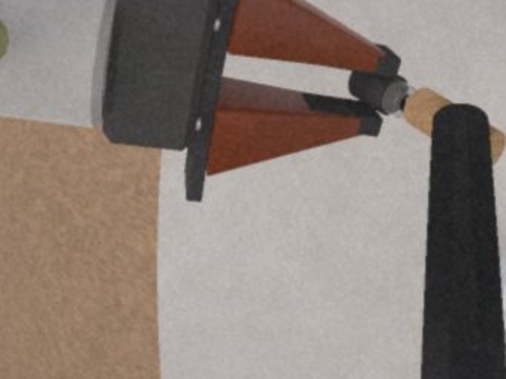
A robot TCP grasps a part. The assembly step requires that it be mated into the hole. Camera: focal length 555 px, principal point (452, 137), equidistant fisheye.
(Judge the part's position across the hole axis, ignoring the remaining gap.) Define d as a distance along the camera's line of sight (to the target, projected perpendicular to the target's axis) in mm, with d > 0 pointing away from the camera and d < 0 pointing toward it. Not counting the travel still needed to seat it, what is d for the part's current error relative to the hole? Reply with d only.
-2.2
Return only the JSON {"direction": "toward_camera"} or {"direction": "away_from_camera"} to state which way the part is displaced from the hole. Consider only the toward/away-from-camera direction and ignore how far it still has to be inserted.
{"direction": "toward_camera"}
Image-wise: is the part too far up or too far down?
Too far up
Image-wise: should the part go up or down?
Down
